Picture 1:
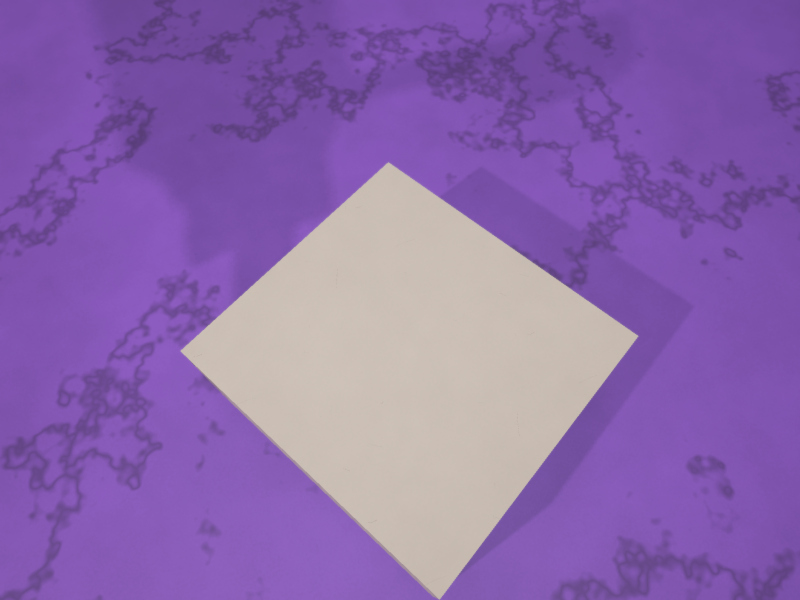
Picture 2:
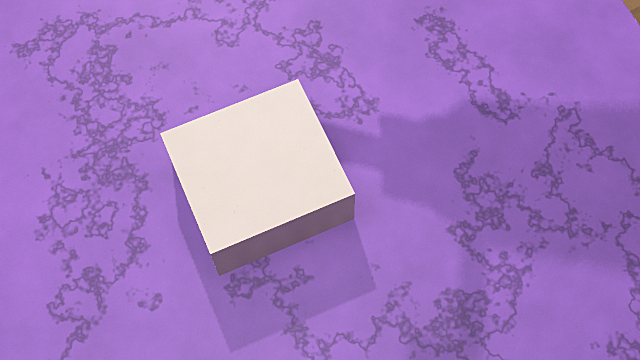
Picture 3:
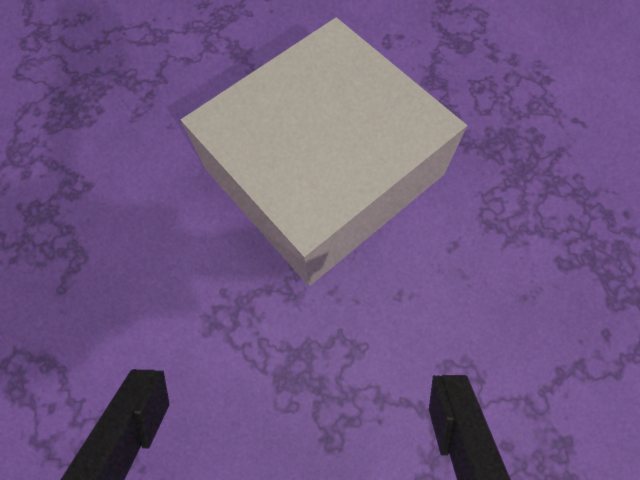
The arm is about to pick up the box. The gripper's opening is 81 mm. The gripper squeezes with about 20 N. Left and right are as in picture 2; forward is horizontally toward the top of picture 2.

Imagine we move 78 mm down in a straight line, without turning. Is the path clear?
Yes.
